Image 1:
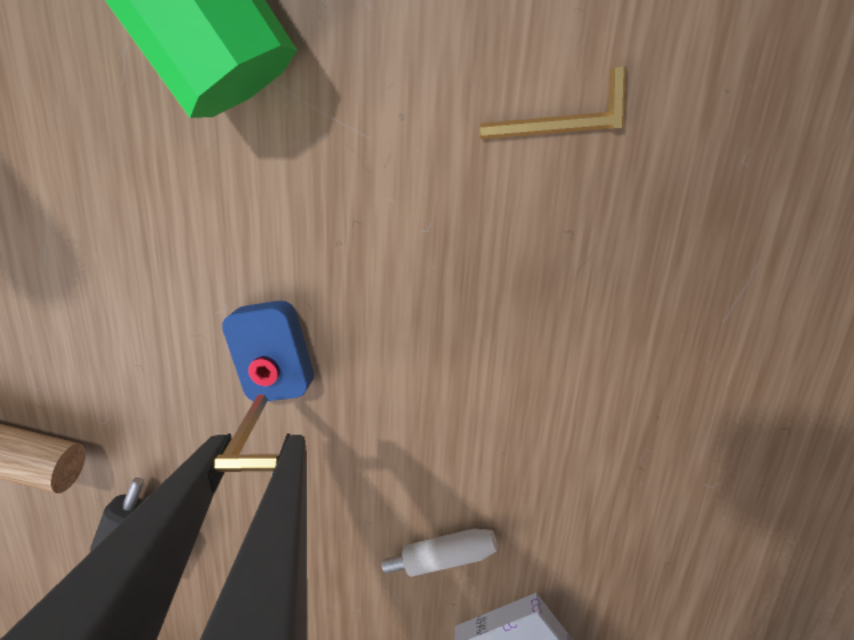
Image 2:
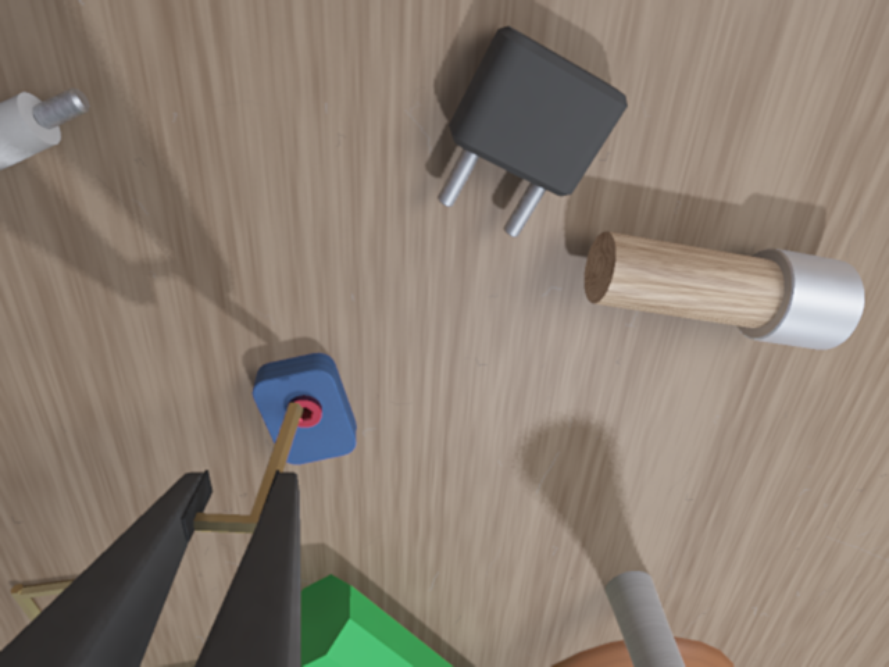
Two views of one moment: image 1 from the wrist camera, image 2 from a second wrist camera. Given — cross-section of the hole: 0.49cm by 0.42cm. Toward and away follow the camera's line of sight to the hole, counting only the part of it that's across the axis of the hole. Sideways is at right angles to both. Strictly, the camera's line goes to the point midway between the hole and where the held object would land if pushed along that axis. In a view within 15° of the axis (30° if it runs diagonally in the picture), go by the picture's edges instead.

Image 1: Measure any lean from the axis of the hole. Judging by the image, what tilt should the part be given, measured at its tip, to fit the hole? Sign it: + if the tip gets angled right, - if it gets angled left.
4°
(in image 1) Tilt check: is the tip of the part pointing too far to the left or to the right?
left
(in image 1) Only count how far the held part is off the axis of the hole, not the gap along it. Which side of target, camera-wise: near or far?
Far.
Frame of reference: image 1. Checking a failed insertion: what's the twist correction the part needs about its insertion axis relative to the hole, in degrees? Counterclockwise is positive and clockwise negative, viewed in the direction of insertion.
11°
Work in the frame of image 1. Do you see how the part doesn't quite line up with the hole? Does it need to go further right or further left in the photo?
It needs to go further left.
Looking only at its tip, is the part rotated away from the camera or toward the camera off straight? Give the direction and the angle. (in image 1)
Away from the camera, 8°
